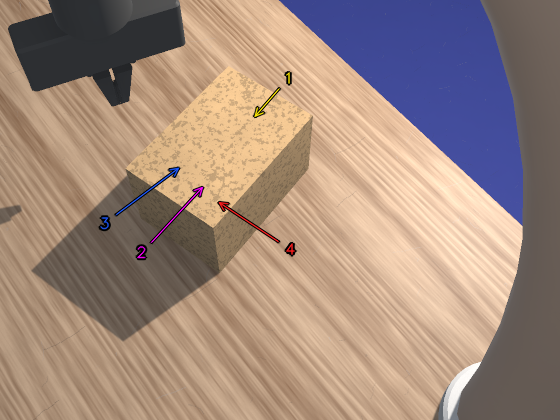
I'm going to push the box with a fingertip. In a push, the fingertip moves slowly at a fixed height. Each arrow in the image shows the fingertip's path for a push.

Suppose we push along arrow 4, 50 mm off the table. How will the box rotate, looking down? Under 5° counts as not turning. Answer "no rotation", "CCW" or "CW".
CW
